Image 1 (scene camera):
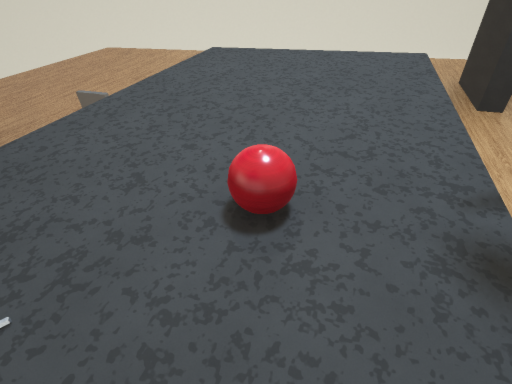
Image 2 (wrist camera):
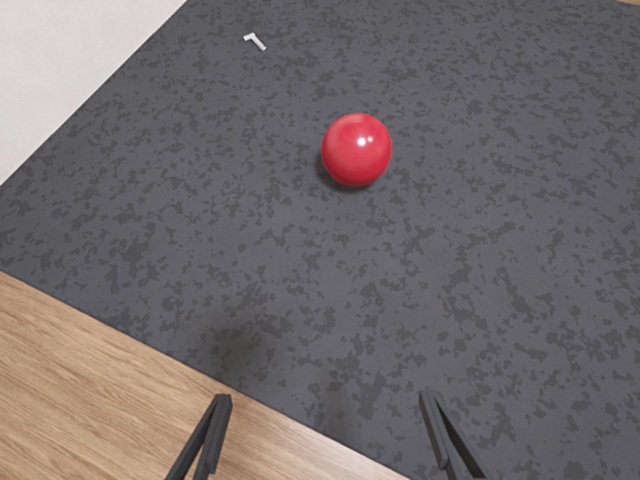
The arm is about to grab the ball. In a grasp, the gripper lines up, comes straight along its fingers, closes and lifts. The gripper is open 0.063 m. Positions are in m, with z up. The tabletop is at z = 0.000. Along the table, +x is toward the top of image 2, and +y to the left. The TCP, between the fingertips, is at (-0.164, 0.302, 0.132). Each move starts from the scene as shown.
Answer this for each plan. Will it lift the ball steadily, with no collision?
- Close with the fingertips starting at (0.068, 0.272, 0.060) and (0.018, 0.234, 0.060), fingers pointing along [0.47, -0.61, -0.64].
No
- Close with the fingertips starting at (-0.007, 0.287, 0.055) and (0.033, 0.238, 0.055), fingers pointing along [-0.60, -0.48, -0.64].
No
